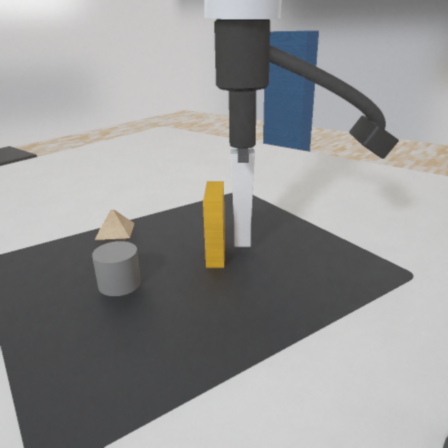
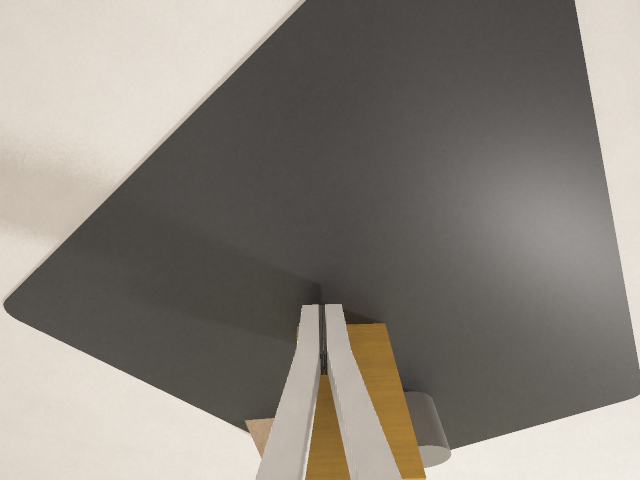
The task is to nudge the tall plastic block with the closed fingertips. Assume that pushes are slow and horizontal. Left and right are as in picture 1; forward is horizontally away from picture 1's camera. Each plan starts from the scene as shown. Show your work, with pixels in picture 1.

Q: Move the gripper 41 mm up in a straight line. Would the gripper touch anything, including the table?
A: Path of the gripper's tip: (242, 241) to (242, 208)
Height above the table: 10 mm to 51 mm
Nothing is in the way.
Answer: No.

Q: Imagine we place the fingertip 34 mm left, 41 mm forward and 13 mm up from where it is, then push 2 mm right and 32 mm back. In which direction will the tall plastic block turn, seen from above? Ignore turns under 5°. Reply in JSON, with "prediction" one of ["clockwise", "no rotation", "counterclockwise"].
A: Center of mass: (215, 223)
Path: (213, 216) to (214, 228)
The line of the push goes through the center of mass.
That leaves almost no lever to turn it.
Answer: {"prediction": "no rotation"}

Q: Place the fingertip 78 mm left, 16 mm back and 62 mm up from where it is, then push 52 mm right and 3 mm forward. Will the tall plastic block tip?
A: Center of mass: (215, 223)
Path: (169, 198) to (218, 196)
The push is 72 mm up, and the edge of the base is 10 mm past the center of mass.
Tipping takes table friction over about 0.1, and most tables have more.
Answer: Yes.

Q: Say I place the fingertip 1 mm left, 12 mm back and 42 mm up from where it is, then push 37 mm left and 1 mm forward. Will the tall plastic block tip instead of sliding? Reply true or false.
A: Center of mass: (215, 223)
Path: (241, 213) to (207, 213)
The push is 52 mm up, and the edge of the base is 10 mm past the center of mass.
Tipping takes table friction over about 0.2, and most tables have more.
Answer: true

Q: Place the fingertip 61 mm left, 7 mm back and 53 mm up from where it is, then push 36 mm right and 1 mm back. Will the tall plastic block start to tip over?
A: Center of mass: (215, 223)
Path: (186, 202) to (218, 202)
The push is 63 mm up, and the edge of the base is 10 mm past the center of mass.
Tipping takes table friction over about 0.2, and most tables have more.
Answer: Yes.

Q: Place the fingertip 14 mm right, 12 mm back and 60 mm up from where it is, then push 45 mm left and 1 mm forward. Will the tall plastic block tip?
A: Center of mass: (215, 223)
Path: (255, 197) to (213, 198)
The push is 69 mm up, and the edge of the base is 10 mm past the center of mass.
Tipping takes table friction over about 0.1, and most tables have more.
Answer: Yes
